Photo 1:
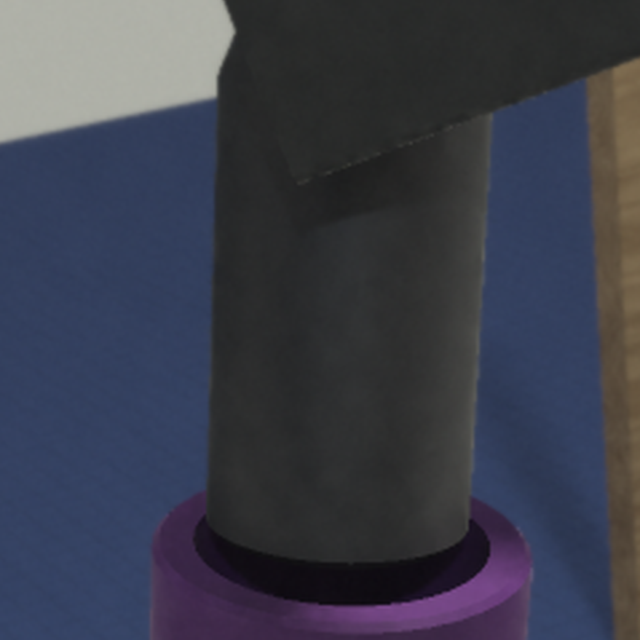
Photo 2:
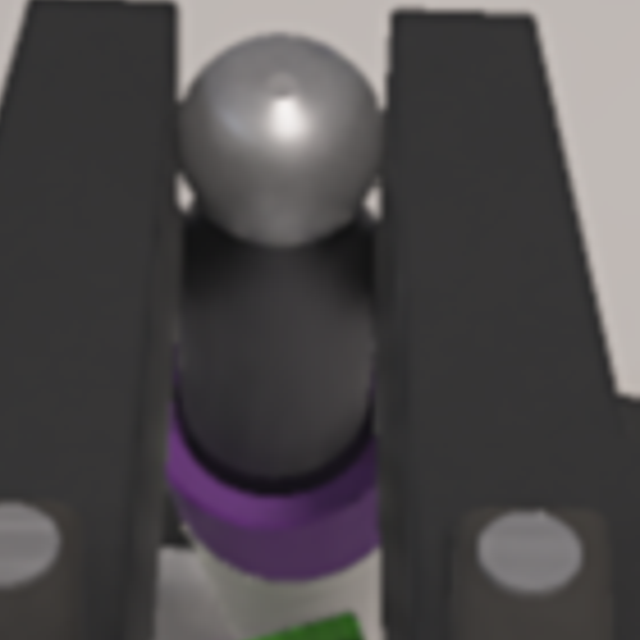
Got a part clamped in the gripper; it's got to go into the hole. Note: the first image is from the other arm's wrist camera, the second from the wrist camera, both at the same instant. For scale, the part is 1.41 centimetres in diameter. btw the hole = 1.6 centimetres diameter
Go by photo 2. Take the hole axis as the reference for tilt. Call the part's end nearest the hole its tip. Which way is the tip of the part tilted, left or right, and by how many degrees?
Left, 6 degrees

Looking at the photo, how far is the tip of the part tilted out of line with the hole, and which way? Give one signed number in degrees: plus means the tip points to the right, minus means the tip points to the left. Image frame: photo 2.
-6°
